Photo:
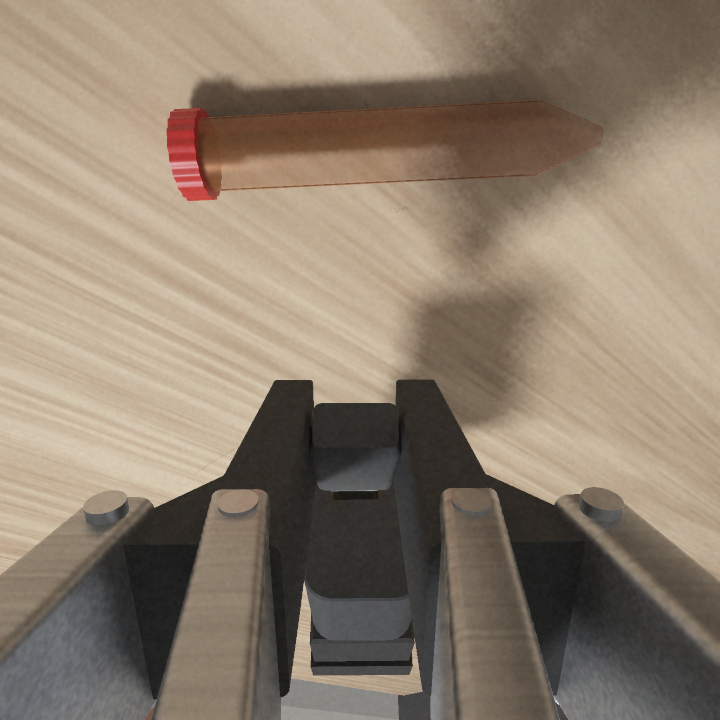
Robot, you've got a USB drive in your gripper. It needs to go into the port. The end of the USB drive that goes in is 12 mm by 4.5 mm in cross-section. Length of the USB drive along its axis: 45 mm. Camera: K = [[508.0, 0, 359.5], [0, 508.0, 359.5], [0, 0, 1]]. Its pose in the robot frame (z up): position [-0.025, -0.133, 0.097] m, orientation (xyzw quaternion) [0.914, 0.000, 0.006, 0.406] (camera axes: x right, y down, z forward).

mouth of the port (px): (355, 490)
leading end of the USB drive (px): (354, 482)
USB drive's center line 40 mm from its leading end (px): (355, 434)
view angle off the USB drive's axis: 12°
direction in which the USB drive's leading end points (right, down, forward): [-0.02, 0.43, 0.90]
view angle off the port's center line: 28°
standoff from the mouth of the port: 11 mm
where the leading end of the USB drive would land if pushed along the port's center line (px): (354, 501)
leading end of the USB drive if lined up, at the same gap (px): (355, 470)
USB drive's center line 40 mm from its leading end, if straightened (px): (353, 379)

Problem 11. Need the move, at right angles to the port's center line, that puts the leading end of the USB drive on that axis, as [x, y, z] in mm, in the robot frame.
[0.4, 0.0, -3.2]

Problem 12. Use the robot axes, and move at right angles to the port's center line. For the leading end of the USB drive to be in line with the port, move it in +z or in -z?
-z

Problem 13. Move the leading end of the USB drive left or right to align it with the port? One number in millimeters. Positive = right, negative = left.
0

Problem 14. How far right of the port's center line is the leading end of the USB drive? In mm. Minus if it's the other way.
0

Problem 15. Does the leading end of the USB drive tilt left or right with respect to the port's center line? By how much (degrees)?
0°

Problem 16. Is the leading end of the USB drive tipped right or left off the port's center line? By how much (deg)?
0°

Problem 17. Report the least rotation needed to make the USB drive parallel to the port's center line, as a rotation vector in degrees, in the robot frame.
[-16, 0, 0]

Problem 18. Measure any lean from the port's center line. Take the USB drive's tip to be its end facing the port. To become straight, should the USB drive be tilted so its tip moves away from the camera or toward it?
It should be tilted so its tip moves toward the camera.

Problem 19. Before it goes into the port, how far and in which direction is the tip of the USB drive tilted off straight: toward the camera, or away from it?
16° away from the camera

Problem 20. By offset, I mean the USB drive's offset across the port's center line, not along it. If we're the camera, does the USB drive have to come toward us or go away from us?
away from us

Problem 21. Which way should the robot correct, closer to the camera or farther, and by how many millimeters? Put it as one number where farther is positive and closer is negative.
+3 mm
